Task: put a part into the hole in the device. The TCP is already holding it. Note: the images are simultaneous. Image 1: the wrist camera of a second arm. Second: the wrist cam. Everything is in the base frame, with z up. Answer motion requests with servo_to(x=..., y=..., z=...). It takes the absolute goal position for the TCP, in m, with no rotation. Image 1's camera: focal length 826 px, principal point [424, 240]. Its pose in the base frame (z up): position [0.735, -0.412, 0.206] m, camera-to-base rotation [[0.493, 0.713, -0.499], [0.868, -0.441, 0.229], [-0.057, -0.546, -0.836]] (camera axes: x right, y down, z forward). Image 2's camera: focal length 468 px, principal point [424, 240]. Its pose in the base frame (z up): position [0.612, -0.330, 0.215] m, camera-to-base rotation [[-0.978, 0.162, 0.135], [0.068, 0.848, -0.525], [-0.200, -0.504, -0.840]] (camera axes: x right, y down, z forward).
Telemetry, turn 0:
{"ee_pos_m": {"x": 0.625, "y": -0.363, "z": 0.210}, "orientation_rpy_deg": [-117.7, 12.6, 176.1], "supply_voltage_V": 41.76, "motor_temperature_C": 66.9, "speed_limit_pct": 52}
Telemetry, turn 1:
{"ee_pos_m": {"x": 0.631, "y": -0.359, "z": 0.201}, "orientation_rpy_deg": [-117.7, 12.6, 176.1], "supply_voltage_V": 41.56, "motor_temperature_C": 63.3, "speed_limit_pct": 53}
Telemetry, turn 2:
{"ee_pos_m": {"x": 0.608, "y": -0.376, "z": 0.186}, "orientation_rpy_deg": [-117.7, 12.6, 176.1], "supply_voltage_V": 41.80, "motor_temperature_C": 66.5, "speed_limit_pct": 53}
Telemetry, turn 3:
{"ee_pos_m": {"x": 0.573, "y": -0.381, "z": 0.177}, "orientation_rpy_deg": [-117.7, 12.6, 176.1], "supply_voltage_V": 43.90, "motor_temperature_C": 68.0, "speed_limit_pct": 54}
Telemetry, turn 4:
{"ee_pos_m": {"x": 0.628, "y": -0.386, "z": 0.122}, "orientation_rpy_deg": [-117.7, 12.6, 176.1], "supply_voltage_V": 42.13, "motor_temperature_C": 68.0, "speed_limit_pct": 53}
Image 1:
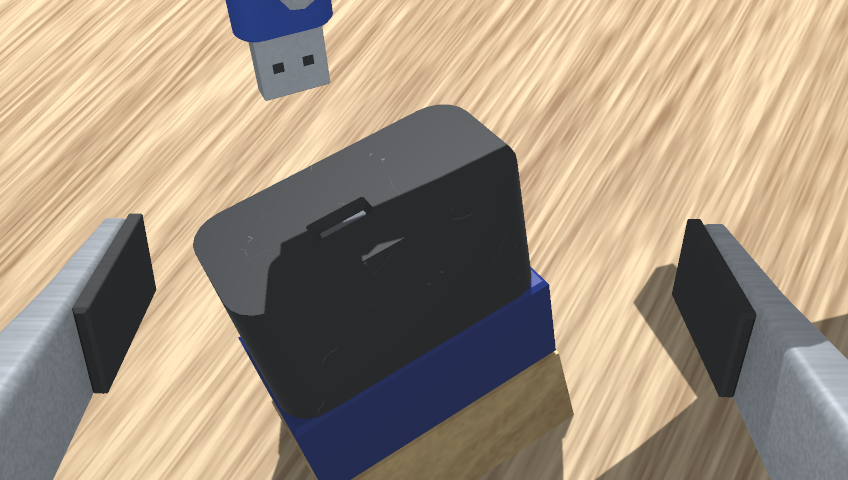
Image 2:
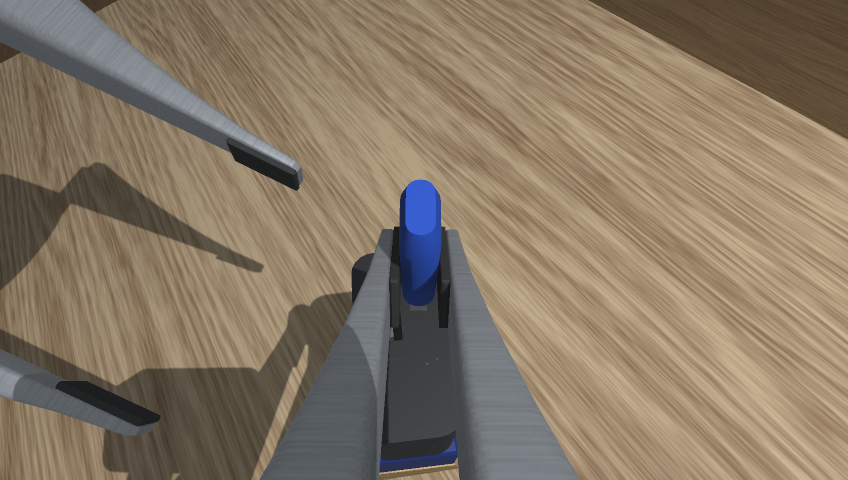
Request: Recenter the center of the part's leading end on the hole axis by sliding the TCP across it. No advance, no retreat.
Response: servo_to(x=0.636, y=-0.388, z=0.124)
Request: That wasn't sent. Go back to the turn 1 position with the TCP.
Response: servo_to(x=0.631, y=-0.359, z=0.201)
